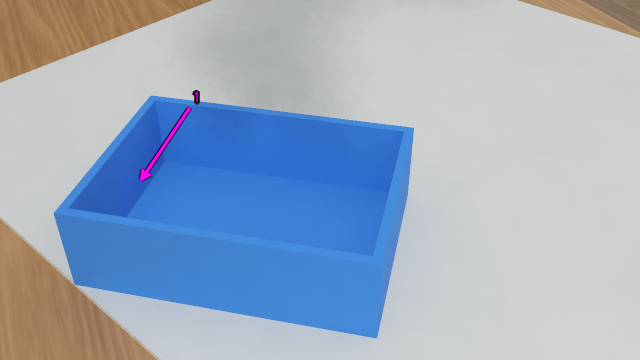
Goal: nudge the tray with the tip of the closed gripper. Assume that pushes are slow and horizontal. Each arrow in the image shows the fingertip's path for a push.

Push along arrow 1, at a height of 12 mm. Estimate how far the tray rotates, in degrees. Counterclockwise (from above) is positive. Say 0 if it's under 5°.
23
